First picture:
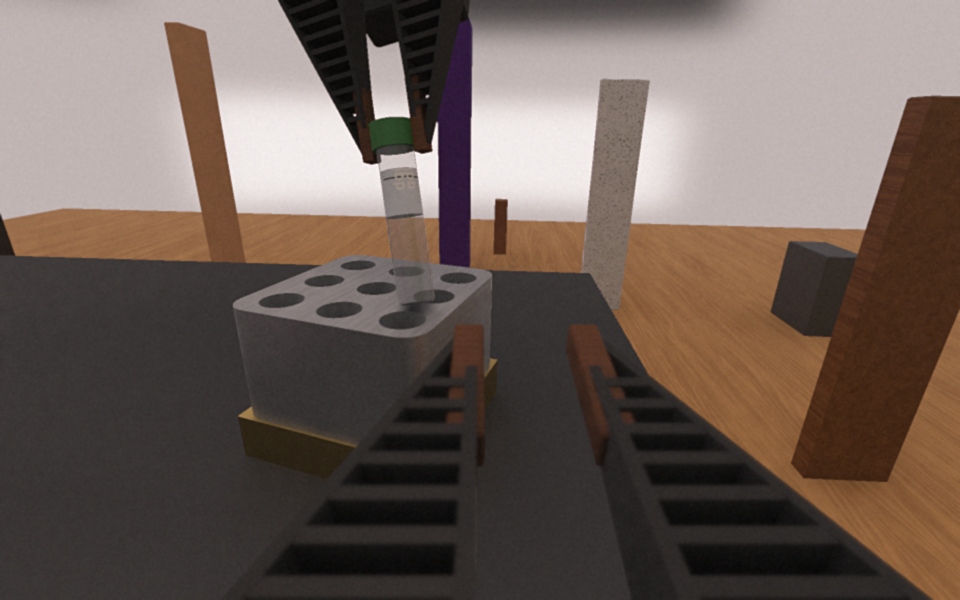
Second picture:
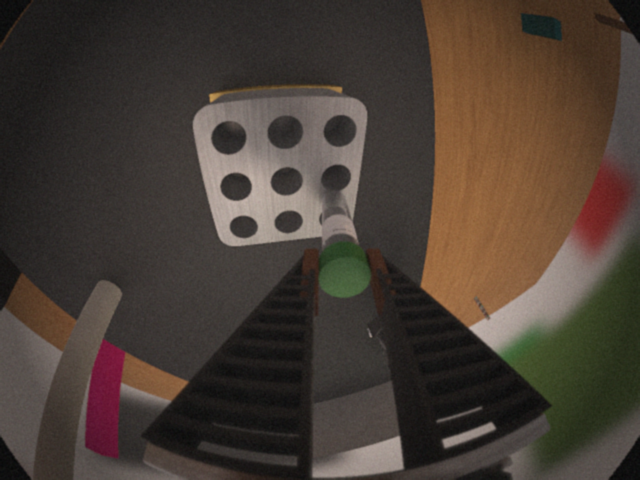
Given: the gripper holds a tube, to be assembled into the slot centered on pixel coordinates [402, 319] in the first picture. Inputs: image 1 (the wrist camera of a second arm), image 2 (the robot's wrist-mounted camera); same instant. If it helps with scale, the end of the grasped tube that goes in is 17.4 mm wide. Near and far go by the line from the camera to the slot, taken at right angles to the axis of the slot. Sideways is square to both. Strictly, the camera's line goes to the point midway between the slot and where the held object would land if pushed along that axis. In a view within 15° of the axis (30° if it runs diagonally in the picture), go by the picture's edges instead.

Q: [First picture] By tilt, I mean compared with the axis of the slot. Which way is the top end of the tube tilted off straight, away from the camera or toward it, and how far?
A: Away from the camera, 16 degrees

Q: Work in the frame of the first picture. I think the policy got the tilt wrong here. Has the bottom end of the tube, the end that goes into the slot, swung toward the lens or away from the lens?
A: toward

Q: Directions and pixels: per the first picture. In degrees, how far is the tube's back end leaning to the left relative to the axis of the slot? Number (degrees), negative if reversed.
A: 6

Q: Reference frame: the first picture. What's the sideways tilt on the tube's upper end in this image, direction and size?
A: Left, 6°

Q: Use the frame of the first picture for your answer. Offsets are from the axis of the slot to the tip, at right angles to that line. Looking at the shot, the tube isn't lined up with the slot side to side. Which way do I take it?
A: Left

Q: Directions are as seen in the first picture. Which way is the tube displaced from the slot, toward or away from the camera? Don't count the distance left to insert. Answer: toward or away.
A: away

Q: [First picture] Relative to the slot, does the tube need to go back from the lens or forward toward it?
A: Forward toward the lens, 14.5 mm.
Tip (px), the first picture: (416, 302)
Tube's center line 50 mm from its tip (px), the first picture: (402, 196)
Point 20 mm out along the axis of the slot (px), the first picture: (400, 277)
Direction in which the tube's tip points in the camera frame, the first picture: [0.12, 0.99, 0.11]
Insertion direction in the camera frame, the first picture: [-0.02, 0.93, 0.36]
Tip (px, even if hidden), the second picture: (334, 201)
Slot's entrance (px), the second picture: (332, 217)
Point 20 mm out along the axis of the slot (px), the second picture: (340, 234)
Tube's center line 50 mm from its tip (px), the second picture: (339, 237)
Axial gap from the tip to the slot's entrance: 2.4 mm
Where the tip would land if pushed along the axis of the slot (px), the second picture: (333, 200)
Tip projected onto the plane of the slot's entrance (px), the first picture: (417, 307)

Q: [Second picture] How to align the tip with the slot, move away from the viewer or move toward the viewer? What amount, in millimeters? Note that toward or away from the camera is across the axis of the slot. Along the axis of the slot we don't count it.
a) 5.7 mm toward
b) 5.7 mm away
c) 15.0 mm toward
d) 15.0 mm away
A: d

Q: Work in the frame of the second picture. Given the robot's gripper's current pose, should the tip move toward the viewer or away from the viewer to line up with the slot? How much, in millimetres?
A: Away, 15.0 mm
